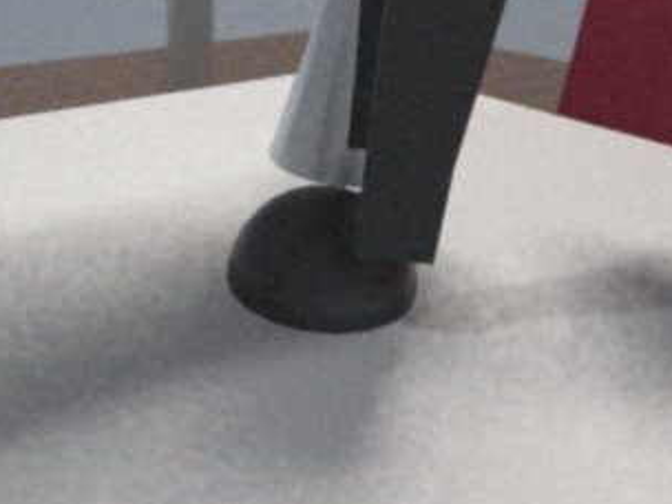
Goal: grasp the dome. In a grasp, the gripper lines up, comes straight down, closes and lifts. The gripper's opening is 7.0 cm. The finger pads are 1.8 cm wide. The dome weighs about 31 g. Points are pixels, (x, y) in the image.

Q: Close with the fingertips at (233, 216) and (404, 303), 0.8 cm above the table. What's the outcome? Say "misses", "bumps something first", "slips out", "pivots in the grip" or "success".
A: success
